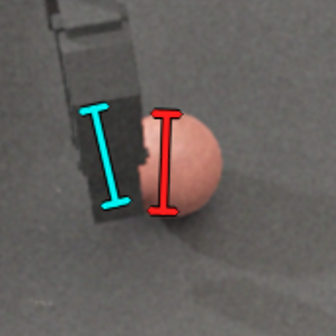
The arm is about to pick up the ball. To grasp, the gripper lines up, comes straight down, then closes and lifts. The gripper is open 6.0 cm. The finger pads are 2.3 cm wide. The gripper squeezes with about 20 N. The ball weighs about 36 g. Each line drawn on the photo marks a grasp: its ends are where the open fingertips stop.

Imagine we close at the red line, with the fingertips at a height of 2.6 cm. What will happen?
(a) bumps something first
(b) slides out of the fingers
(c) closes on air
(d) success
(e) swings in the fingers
d
